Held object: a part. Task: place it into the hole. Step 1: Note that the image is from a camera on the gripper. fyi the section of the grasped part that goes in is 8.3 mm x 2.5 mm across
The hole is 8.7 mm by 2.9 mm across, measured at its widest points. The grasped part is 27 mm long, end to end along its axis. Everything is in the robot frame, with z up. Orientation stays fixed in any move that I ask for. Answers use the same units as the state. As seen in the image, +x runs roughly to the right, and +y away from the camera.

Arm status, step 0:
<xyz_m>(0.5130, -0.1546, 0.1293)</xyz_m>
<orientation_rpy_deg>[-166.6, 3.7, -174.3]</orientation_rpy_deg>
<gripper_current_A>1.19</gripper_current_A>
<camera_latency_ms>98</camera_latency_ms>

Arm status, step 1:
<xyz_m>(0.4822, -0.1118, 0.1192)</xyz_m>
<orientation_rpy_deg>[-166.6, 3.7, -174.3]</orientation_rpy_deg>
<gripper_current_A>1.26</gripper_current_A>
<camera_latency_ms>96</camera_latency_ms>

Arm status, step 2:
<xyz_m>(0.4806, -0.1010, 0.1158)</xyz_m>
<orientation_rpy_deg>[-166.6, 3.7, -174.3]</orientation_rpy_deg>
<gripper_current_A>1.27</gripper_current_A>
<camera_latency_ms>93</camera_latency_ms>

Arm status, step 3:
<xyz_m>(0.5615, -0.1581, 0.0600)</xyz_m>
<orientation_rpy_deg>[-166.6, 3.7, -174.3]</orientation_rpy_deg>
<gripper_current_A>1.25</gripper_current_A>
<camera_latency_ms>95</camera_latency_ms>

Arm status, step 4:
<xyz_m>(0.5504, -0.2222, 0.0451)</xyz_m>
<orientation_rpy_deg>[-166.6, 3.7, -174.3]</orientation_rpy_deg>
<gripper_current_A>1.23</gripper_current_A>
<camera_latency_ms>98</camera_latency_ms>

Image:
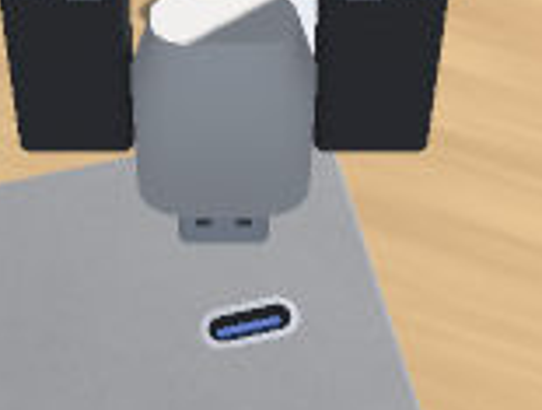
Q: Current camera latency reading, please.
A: 98 ms
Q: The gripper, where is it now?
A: (0.5504, -0.2222, 0.0451)
